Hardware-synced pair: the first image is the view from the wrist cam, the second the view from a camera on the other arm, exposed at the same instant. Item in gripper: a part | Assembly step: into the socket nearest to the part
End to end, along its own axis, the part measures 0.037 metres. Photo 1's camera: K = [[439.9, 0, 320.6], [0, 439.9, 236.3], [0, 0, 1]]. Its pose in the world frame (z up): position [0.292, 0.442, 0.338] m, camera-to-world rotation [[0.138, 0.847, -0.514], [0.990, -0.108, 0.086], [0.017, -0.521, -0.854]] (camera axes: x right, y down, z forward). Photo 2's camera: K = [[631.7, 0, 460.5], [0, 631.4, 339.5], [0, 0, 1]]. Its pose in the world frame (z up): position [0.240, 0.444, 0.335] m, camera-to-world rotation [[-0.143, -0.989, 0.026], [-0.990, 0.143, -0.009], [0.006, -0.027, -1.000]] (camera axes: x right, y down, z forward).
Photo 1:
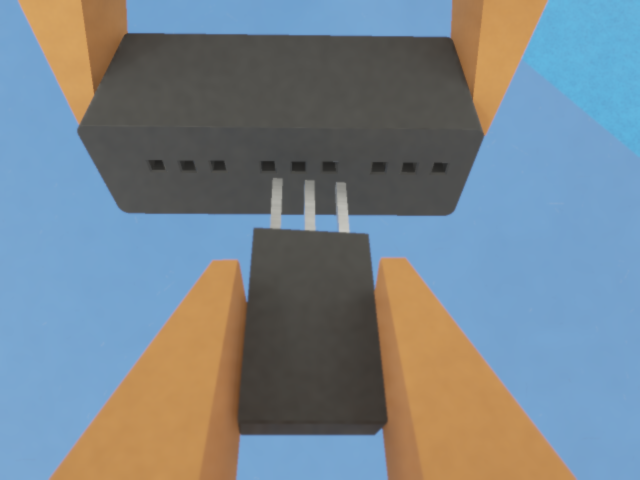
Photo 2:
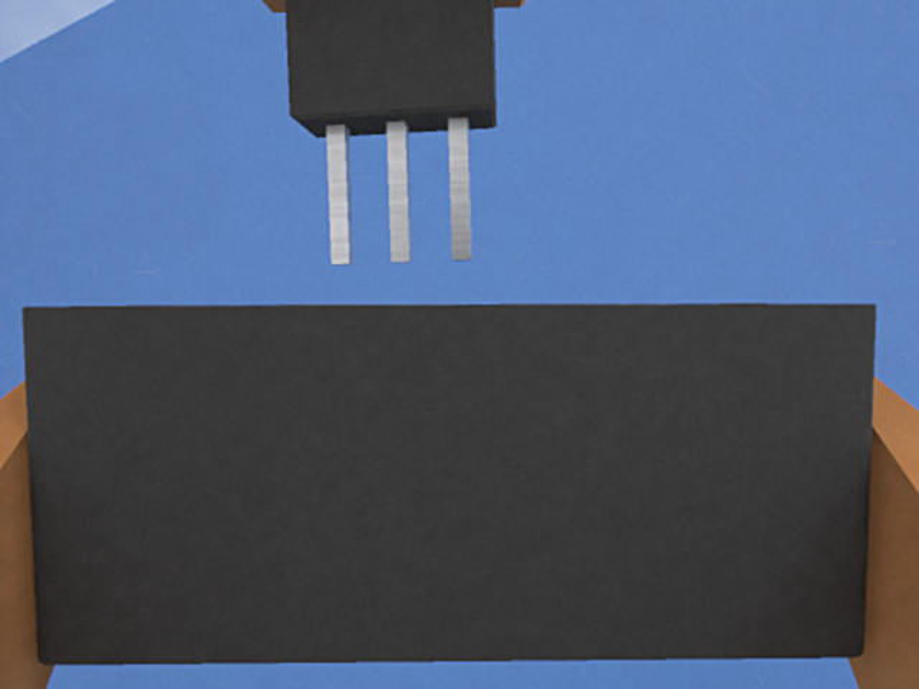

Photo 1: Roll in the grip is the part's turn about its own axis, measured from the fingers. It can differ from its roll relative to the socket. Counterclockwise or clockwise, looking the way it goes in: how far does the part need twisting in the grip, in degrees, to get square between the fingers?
counterclockwise, 6.2 degrees
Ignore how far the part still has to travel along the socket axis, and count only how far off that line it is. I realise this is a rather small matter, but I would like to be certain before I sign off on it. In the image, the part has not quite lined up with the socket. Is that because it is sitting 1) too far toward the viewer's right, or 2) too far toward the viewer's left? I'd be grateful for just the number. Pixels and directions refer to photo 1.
1
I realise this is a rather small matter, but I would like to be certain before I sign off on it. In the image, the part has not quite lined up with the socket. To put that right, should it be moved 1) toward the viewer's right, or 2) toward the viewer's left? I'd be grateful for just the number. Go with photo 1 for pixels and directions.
2
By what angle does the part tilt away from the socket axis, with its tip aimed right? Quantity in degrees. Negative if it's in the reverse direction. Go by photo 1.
-1.4
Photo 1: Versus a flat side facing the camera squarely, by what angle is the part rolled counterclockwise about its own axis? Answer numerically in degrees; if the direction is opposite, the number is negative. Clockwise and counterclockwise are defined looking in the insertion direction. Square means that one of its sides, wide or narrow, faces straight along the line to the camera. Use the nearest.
-6.1
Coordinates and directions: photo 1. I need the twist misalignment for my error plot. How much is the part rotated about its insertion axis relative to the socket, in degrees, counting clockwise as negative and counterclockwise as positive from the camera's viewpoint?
-6.2°
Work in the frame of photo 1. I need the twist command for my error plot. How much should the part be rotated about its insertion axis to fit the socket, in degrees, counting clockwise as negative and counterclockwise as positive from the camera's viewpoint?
6.2°
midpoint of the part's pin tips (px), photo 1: [309, 183]
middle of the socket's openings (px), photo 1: [298, 167]
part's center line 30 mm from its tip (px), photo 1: [311, 366]
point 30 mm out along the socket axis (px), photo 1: [291, 337]
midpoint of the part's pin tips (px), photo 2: [402, 262]
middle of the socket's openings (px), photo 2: [423, 304]
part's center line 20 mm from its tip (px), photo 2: [394, 18]
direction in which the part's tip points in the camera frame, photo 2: [0.03, 1.00, 0.05]
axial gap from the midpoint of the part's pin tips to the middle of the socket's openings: 3.6 mm
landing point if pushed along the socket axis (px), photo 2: [402, 304]
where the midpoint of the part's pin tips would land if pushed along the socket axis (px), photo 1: [309, 167]
